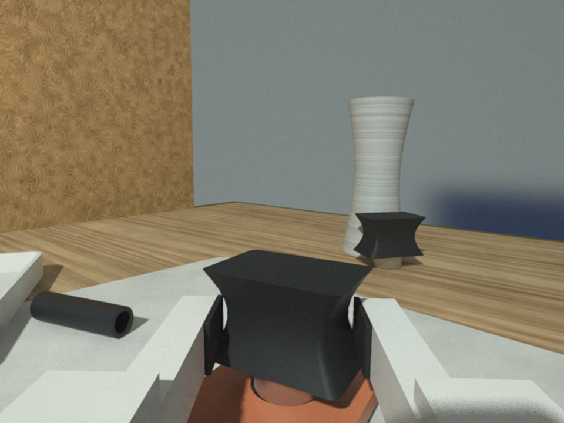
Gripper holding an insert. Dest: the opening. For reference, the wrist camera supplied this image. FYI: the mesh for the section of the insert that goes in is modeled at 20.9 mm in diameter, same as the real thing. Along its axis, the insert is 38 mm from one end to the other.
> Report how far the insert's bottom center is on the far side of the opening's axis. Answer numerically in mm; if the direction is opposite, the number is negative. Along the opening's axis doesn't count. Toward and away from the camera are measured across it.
-2

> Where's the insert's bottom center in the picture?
(287, 386)

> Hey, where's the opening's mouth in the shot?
(287, 382)

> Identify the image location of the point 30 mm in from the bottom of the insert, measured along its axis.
(288, 294)

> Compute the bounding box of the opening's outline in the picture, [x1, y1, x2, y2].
[250, 362, 324, 405]

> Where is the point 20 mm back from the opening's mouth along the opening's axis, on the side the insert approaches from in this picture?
(288, 323)

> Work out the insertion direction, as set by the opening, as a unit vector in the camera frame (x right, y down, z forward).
[-0.01, 0.99, 0.15]

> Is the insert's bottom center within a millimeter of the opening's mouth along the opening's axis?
Yes

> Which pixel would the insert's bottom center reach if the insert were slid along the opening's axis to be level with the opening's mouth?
(287, 386)

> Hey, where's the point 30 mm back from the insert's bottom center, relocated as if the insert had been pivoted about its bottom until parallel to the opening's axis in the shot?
(288, 294)

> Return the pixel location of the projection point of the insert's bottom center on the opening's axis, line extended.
(287, 381)
